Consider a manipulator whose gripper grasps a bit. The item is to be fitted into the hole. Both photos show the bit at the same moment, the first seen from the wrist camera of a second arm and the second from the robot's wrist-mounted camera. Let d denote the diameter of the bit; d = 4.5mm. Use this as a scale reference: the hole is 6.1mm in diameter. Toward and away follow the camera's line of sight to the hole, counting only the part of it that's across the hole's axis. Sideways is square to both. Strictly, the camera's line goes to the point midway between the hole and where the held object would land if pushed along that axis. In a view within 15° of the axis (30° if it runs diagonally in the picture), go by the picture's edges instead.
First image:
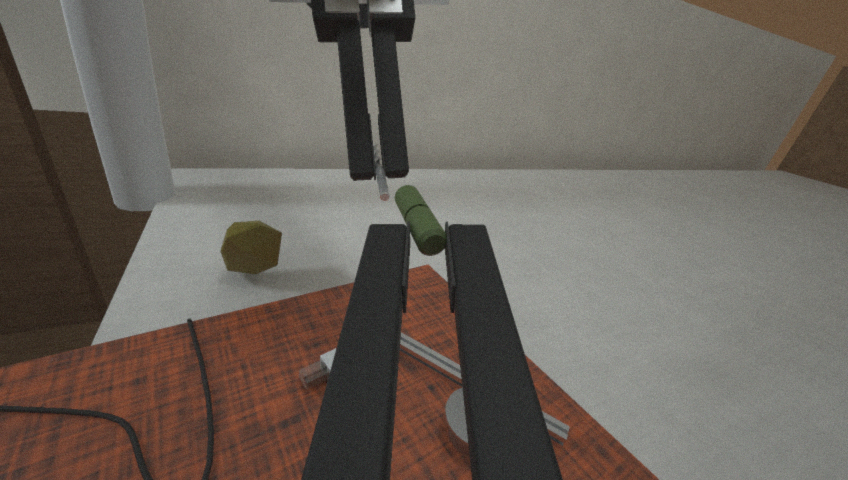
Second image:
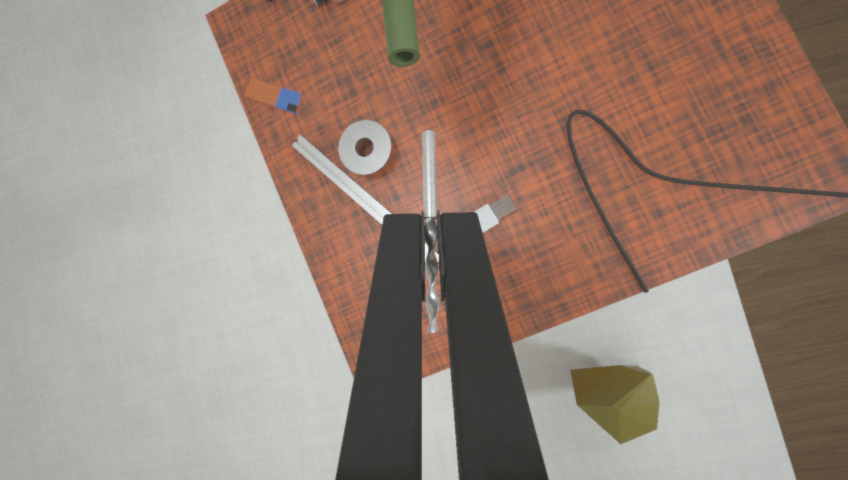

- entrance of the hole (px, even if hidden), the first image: [407, 196]
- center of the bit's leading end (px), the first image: [385, 197]
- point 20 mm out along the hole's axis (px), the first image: [396, 178]
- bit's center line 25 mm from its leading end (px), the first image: [380, 173]
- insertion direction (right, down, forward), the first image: [0.27, 0.51, -0.82]
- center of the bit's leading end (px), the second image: [428, 132]
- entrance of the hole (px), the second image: [404, 58]
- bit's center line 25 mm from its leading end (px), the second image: [430, 206]
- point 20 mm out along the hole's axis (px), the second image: [411, 121]
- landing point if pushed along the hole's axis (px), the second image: [421, 71]
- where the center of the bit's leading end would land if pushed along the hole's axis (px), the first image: [394, 218]

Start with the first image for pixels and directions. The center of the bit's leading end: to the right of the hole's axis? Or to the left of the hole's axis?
left

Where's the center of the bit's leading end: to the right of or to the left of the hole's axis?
left

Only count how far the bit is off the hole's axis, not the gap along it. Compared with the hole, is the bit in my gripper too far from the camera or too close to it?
It's too far from the camera.

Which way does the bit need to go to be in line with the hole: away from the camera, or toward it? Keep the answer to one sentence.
It needs to go toward the camera.

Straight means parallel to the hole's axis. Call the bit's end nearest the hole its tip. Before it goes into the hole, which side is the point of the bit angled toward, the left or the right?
It's angled toward the left.

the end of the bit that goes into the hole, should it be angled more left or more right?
right
